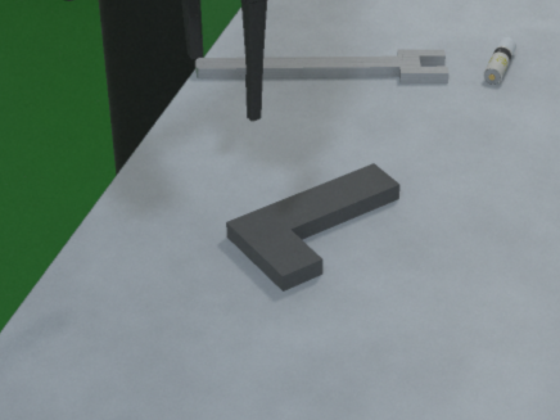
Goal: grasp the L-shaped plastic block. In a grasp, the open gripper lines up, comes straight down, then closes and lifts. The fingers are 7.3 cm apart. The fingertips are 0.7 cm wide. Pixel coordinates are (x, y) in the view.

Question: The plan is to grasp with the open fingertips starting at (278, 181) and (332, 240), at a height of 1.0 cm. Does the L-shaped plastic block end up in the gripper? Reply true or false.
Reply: true
